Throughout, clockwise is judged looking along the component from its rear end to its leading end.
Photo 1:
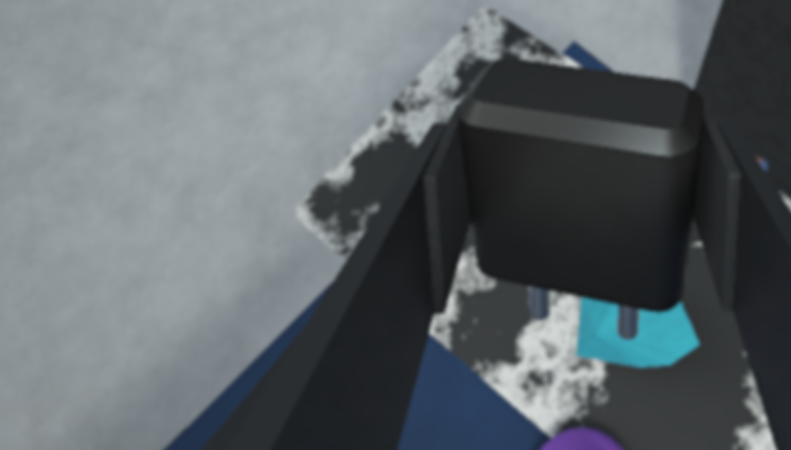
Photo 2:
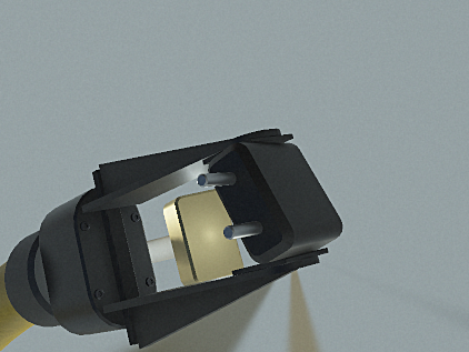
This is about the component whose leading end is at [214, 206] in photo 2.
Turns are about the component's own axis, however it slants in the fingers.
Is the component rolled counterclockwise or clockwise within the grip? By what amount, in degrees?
15° clockwise

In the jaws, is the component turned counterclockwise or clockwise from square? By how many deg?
15° clockwise

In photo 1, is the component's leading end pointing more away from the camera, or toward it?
away
